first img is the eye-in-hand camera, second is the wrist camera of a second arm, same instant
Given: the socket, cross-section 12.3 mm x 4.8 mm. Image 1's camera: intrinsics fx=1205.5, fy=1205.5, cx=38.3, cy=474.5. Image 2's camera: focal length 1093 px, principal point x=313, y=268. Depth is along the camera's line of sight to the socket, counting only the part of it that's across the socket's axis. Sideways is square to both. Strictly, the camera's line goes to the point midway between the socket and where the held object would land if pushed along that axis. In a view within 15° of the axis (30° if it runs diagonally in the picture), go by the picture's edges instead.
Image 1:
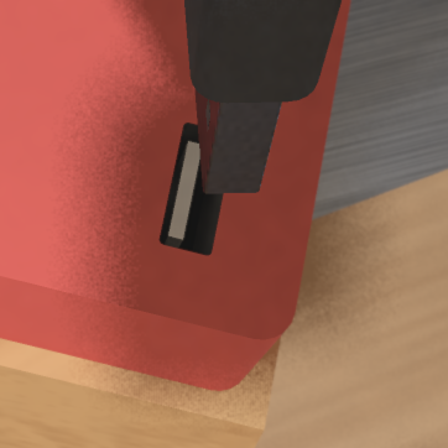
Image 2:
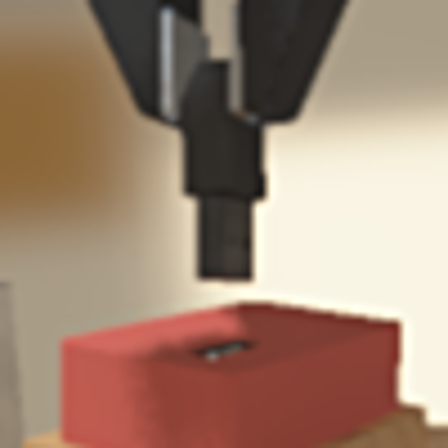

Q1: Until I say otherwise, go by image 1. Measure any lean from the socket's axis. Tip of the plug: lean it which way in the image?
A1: Left
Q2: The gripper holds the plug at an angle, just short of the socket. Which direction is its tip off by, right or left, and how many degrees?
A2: Right, 10 degrees
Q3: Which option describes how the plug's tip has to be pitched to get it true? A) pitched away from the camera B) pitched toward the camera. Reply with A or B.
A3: A
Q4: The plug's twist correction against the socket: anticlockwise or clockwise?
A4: The twist correction is clockwise.
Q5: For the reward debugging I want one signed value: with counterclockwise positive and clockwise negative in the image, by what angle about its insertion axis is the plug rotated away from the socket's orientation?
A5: 13°
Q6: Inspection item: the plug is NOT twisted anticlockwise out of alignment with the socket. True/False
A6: False
